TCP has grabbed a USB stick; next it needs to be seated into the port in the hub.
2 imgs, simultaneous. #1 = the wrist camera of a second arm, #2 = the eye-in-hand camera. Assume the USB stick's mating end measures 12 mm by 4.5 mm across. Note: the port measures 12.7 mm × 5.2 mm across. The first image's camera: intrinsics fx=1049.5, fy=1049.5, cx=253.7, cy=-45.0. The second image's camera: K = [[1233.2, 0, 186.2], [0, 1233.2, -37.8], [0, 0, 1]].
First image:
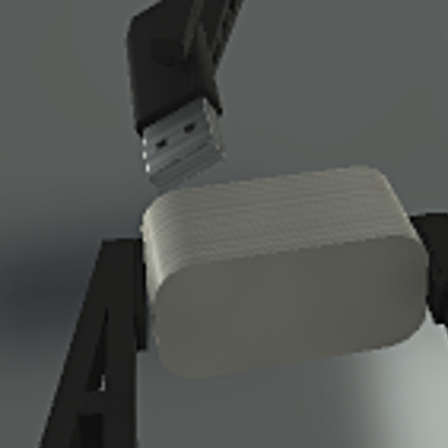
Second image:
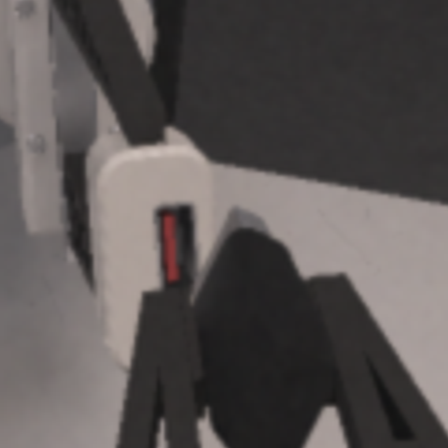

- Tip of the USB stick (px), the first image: (187, 168)
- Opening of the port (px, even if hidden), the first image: (255, 244)
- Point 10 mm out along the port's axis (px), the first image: (241, 201)
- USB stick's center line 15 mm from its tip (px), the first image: (177, 110)
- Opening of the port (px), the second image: (177, 249)
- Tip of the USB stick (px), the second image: (228, 253)
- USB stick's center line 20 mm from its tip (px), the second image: (247, 311)
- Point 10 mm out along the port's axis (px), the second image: (190, 269)
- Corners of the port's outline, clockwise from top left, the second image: (157, 208), (192, 204), (197, 289), (163, 294)
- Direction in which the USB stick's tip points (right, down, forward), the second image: [-0.08, -0.09, 0.99]
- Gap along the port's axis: 24 mm
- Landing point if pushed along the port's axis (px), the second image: (191, 206)
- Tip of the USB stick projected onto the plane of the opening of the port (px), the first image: (211, 265)

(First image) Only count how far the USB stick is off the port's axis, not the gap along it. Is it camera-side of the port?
No.

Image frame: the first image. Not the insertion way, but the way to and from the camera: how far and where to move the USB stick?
1 mm closer to the camera

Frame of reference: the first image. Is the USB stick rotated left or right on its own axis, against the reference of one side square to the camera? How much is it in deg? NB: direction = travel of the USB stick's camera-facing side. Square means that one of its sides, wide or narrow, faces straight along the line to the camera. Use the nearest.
24° left

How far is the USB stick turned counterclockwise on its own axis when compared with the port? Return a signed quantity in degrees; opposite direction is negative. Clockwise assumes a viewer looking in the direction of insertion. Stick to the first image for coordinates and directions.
-30

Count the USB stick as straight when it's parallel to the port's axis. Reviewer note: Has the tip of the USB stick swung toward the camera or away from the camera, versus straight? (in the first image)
The tip has swung 6° away from the camera.

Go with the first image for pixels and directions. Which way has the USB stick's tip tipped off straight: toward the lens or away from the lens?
Away from the lens, by 6°.

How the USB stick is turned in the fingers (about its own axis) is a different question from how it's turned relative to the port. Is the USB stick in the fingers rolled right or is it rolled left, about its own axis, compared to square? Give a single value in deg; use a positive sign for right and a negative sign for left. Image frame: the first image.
-30
